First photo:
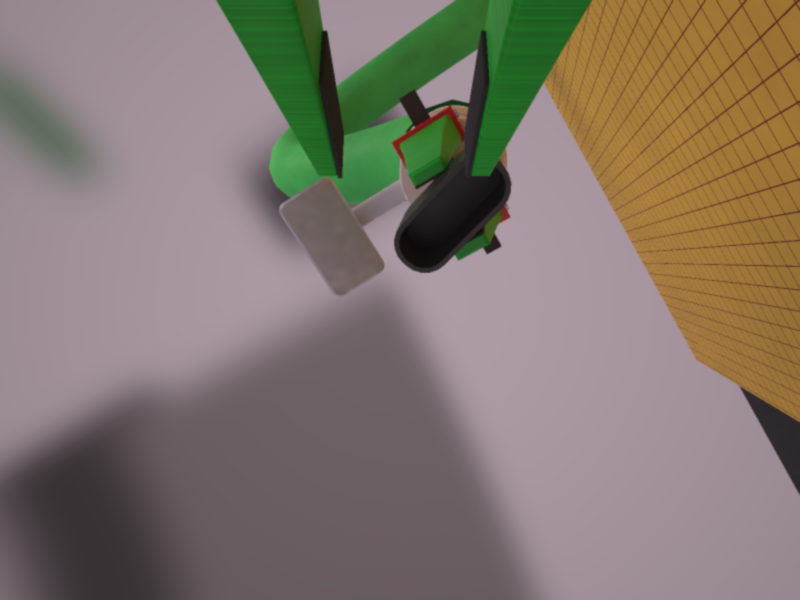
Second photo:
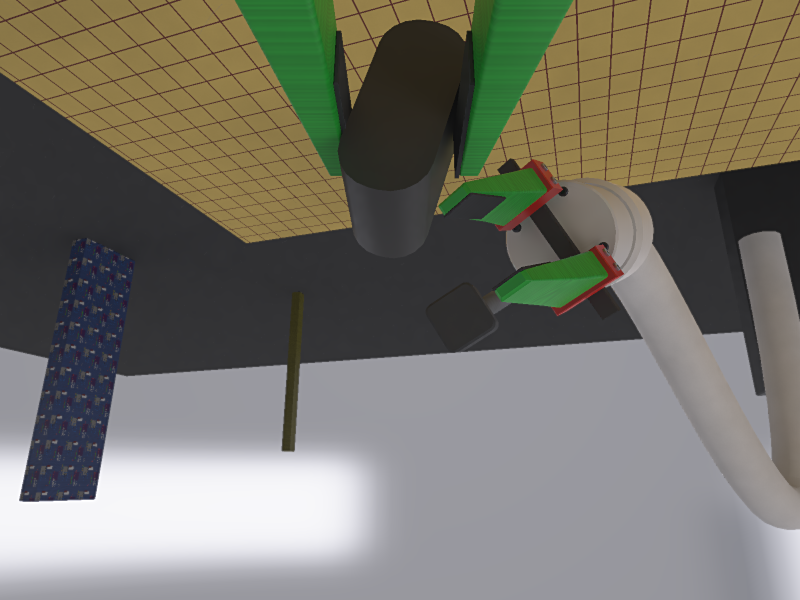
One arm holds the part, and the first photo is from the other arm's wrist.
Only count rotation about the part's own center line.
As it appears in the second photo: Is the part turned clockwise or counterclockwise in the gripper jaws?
Clockwise

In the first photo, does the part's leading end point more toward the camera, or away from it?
Toward

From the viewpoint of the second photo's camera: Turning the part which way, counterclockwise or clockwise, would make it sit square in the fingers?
Counterclockwise

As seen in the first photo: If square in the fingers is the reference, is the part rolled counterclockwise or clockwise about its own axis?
Counterclockwise
